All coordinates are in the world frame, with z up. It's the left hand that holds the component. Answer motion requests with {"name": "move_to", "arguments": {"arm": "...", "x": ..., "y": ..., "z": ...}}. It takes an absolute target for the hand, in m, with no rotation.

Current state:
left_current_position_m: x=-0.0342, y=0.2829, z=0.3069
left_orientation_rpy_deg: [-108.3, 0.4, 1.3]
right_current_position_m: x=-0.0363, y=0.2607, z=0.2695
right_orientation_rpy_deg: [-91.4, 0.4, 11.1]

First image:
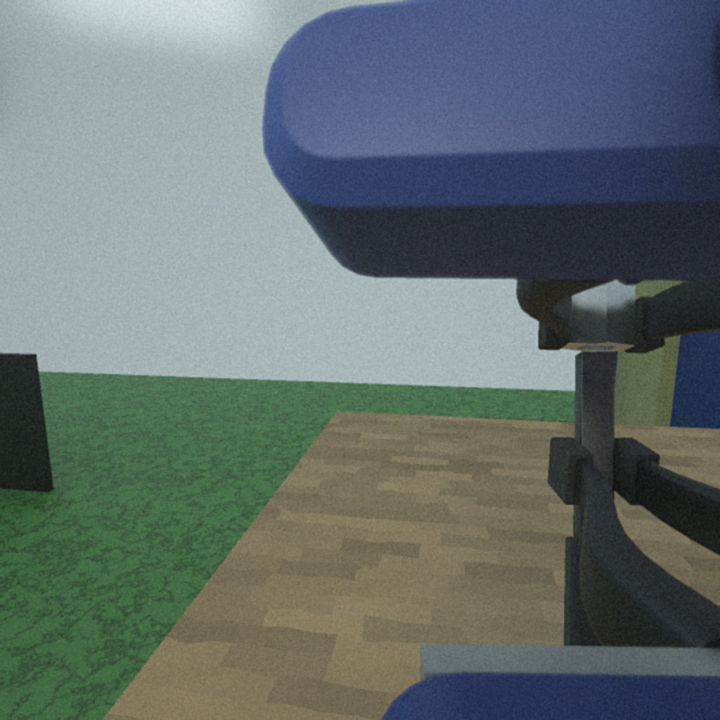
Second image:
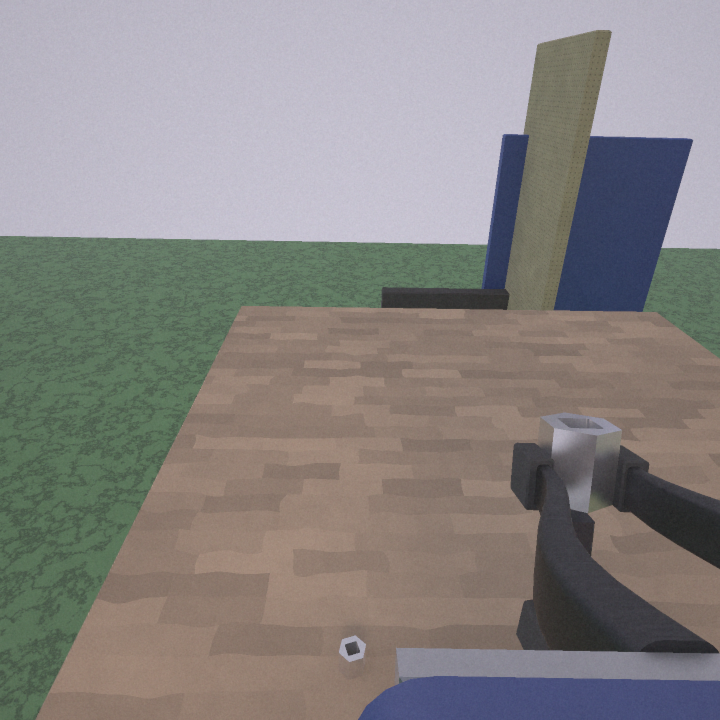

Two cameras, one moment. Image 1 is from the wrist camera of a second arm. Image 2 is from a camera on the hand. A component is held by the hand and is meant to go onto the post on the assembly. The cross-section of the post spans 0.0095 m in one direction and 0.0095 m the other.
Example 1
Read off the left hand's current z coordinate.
0.3069

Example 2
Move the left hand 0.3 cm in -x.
{"name": "move_to", "arguments": {"arm": "left", "x": -0.0372, "y": 0.2829, "z": 0.3069}}
